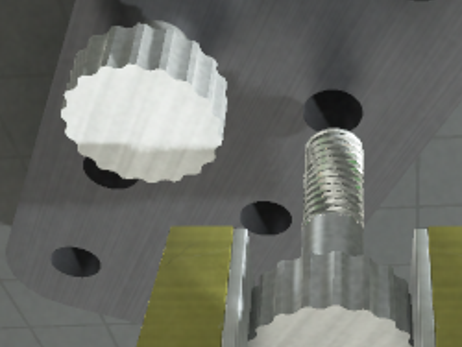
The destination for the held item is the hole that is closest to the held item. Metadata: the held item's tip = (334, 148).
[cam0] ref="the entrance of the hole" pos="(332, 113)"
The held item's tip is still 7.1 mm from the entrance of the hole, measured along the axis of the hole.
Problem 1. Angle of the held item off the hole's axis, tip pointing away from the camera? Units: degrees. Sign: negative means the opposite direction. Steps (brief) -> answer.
Tip at (334, 148)
30 mm back along its center line: (331, 329)
If it were straight, that would be at (331, 329)
The difference has a component of 0.0 px nearer to the camera
At about 4.81 px/mm, that's 0.0 / 4.81 = 0.0 mm
Its tail end leans asin(0.0 / 30) = 0° that way
Final answer: 0
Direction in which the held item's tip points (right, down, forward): [0.00, -0.80, 0.60]
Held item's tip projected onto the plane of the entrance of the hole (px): (334, 113)
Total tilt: 0°
